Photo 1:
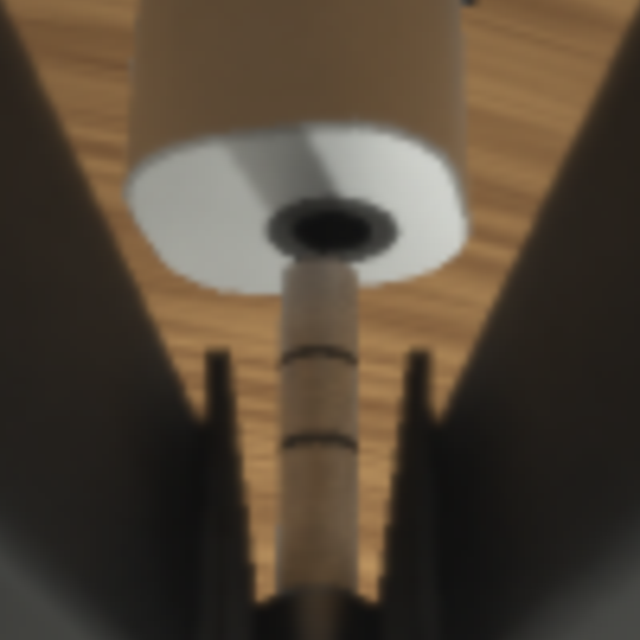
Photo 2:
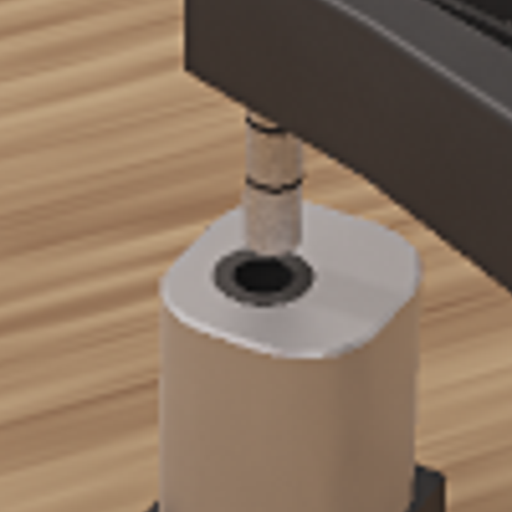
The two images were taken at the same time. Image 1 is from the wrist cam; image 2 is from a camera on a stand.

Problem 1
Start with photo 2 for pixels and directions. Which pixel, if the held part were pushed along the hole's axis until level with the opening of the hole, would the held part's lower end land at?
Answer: [271, 273]
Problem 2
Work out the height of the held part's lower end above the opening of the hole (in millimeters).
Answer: 3.7 mm
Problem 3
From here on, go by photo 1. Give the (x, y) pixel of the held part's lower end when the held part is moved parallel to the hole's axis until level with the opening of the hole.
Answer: [319, 229]
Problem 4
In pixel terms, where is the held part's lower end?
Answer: [319, 267]
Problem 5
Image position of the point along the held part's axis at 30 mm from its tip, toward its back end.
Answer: [317, 609]
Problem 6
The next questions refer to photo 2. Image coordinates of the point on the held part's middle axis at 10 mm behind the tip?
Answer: [274, 169]
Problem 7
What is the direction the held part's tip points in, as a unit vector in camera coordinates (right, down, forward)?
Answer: [-0.04, 0.89, 0.46]
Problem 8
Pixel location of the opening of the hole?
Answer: [263, 276]
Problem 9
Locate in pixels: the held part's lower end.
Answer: [272, 245]
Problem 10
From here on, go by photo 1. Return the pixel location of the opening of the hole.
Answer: [331, 231]
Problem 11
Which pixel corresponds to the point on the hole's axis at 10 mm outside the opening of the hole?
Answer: [331, 335]
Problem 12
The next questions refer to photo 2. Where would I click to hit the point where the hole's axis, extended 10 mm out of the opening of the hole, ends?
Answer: [265, 200]
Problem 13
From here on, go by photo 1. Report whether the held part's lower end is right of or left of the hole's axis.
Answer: left
